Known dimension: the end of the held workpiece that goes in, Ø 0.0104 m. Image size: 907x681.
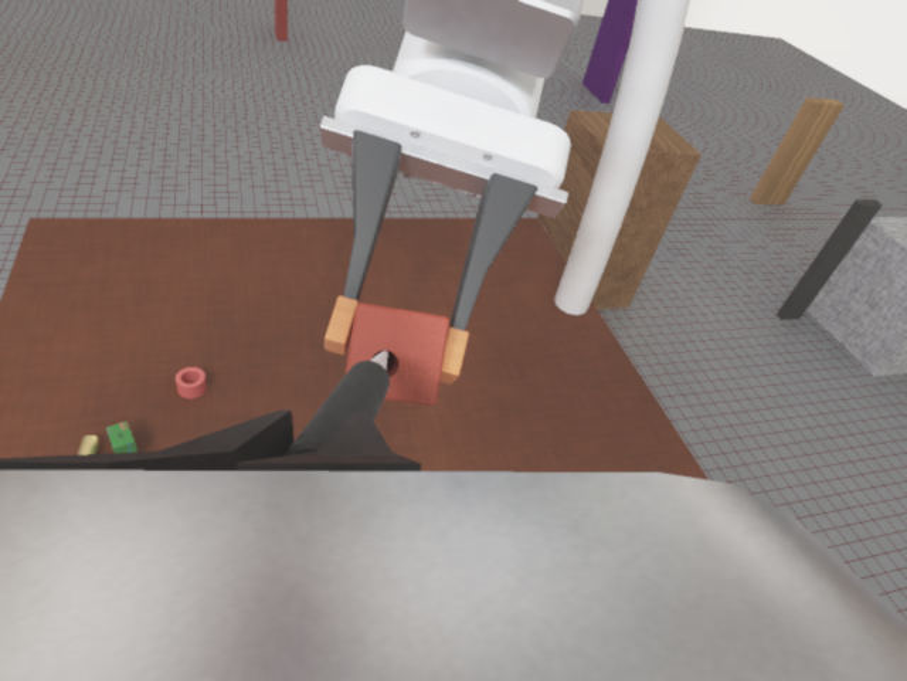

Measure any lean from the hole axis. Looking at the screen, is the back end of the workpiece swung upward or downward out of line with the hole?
downward
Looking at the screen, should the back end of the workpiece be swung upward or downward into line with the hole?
upward
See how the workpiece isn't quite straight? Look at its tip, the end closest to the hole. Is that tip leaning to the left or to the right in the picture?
Right
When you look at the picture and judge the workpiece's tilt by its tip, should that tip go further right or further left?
The tip should go further left.
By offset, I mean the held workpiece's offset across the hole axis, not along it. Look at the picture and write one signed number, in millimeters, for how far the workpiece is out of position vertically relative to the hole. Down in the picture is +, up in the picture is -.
-4 mm
